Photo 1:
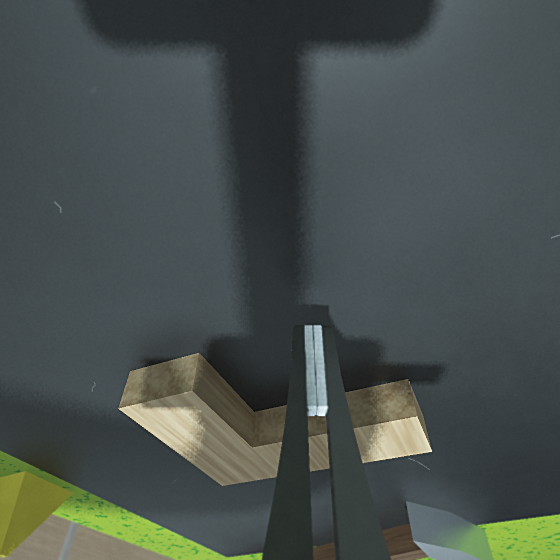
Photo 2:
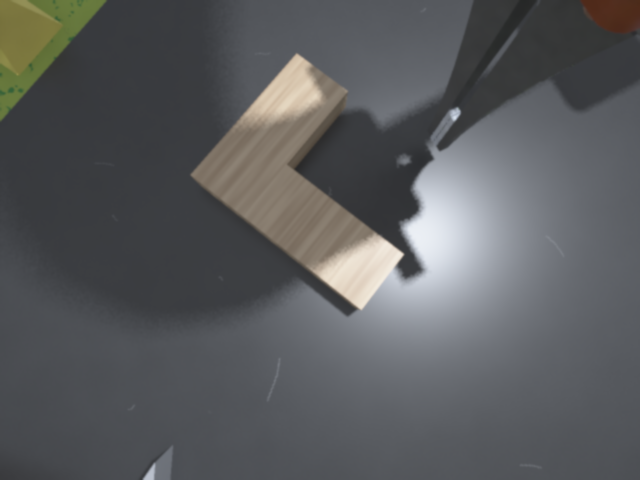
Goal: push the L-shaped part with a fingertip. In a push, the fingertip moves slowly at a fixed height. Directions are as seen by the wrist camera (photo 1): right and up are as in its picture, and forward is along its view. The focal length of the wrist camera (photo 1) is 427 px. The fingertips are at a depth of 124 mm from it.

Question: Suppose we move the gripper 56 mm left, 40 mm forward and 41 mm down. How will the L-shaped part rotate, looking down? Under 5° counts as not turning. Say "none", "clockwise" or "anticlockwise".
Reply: anticlockwise
